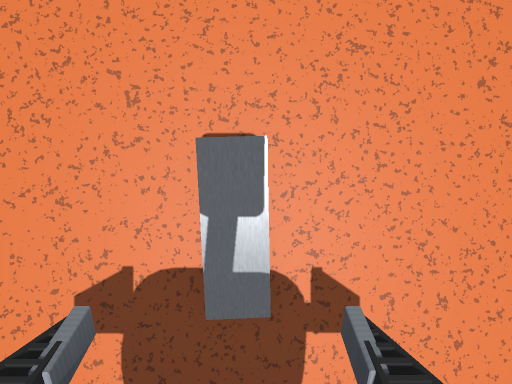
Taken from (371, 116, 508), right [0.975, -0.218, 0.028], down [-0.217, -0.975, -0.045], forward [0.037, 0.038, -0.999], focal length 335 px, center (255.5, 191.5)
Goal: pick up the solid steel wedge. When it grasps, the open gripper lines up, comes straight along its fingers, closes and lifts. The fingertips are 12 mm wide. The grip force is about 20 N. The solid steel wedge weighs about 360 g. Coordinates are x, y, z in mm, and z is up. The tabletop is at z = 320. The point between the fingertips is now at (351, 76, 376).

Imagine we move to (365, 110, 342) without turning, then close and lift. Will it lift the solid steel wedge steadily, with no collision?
No

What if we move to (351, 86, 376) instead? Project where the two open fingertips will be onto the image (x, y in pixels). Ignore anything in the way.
(88, 295) and (337, 296)

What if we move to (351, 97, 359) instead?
(102, 259) and (320, 260)
